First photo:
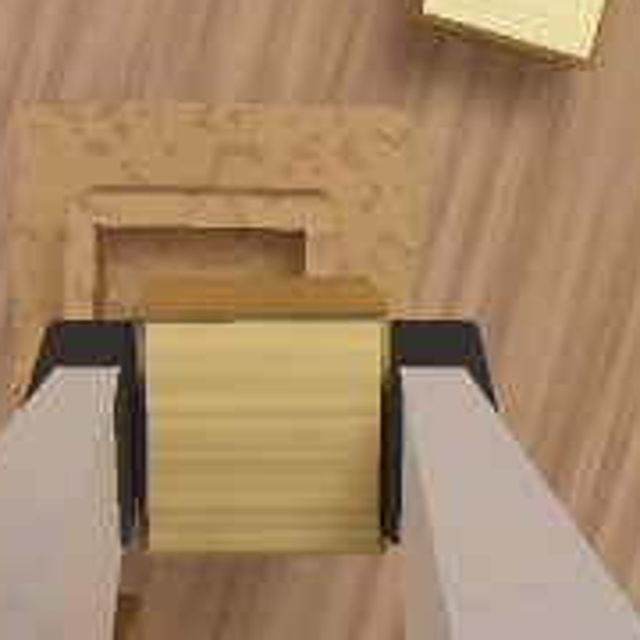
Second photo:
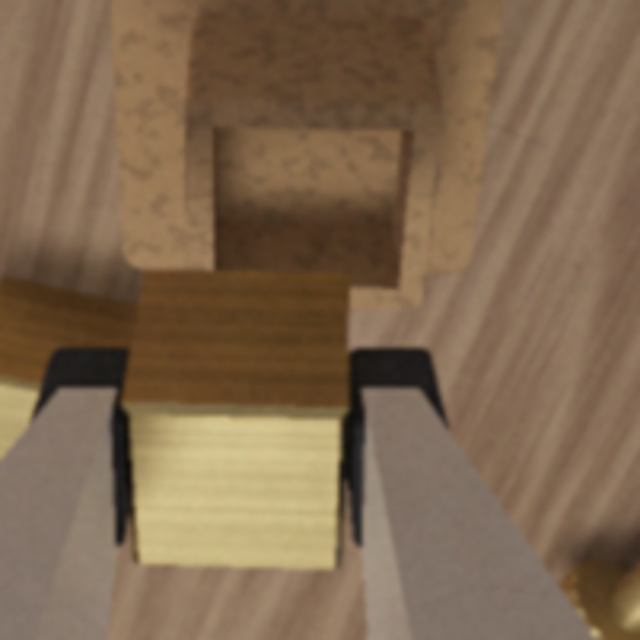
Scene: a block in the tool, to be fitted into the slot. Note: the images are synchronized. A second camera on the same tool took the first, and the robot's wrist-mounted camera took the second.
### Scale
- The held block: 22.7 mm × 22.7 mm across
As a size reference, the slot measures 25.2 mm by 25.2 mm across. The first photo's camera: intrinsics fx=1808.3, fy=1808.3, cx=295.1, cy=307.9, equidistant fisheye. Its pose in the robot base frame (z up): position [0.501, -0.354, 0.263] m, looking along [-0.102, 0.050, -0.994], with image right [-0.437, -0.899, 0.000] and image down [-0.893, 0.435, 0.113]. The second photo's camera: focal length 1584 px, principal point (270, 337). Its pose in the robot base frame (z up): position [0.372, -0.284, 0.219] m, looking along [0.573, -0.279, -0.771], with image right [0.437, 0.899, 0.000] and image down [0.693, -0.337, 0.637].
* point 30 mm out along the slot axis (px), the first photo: (182, 369)
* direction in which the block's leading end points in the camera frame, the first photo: [-0.04, -0.15, 0.99]

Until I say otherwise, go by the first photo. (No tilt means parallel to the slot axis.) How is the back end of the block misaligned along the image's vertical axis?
Tilted down

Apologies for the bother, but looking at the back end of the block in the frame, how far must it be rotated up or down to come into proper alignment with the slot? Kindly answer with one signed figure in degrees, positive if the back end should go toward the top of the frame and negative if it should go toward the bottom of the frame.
+2°
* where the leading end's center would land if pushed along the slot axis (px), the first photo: (263, 346)
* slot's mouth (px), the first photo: (197, 332)
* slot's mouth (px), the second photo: (310, 211)
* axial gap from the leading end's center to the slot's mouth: 0.0296 m
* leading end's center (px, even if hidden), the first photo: (257, 384)
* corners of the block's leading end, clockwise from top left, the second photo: (154, 270), (341, 275), (336, 417), (162, 412)
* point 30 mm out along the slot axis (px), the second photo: (315, 359)
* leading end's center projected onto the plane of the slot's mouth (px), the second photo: (250, 200)

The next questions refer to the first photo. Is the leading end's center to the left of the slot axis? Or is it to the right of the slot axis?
right
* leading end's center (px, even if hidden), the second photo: (248, 346)
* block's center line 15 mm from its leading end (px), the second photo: (241, 431)
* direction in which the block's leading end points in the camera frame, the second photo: [0.04, -0.61, 0.79]

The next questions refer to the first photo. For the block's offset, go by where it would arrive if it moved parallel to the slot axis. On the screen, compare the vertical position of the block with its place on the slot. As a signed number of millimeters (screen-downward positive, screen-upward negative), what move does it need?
-1.7 mm

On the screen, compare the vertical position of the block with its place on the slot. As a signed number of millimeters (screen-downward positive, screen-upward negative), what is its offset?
+1.7 mm

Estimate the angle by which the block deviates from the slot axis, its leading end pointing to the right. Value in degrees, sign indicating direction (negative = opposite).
-2
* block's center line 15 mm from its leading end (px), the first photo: (261, 414)

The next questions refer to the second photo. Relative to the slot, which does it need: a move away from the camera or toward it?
away
